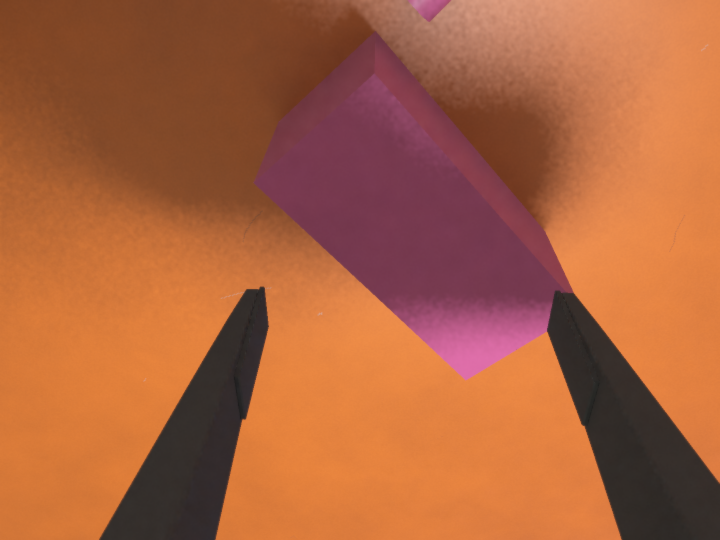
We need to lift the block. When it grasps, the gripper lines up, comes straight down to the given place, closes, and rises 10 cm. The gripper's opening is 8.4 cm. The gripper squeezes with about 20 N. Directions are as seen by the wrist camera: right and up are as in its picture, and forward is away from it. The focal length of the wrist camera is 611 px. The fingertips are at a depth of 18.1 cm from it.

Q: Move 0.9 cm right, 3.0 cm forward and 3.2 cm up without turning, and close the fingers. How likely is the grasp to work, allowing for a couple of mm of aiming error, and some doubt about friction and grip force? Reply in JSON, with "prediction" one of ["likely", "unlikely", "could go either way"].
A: {"prediction": "likely"}
